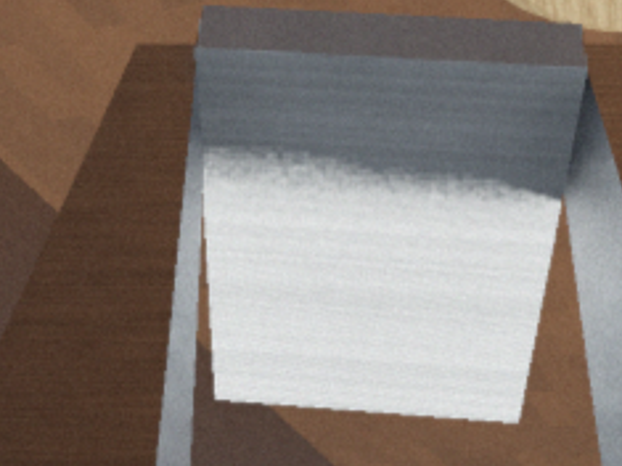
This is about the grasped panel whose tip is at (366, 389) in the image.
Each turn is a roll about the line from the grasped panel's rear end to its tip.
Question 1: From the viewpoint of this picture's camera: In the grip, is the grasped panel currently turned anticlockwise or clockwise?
Clockwise

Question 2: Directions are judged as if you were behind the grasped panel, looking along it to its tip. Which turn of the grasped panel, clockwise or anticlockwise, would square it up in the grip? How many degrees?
Anticlockwise, 4°

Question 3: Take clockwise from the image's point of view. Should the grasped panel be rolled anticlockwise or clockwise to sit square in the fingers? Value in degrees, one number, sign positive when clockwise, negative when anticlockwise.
-4

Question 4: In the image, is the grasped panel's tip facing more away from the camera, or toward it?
Away

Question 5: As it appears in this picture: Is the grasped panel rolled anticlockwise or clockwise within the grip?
Clockwise
